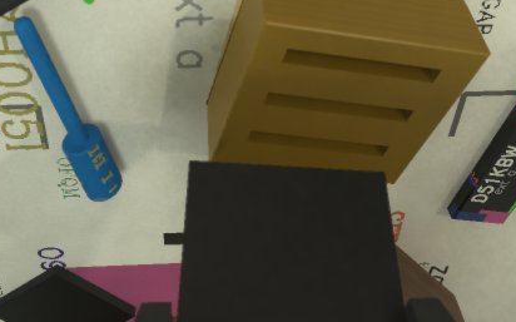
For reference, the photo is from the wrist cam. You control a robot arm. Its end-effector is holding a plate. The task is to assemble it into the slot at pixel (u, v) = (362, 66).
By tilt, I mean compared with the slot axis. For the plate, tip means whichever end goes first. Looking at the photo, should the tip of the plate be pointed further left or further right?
It should be pointed further left.

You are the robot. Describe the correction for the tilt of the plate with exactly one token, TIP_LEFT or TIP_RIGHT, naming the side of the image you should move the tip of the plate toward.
TIP_LEFT

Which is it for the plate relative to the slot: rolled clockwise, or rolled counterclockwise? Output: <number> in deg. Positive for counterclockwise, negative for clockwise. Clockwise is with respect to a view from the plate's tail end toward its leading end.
11

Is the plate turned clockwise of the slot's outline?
No.

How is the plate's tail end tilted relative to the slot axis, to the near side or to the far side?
far side

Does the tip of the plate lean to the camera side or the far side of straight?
It leans to the camera side, by 7°.

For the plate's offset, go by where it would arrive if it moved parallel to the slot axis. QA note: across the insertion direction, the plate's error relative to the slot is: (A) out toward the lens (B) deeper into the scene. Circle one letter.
A

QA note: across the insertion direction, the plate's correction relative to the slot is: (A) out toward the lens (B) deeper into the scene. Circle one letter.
B
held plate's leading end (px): (285, 169)
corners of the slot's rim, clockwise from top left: (287, 48), (442, 69), (433, 82), (281, 62)
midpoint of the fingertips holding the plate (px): (289, 308)
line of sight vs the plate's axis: 66°
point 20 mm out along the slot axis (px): (386, 152)
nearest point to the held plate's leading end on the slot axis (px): (394, 181)
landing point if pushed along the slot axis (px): (270, 53)
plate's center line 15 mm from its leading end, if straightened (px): (297, 260)
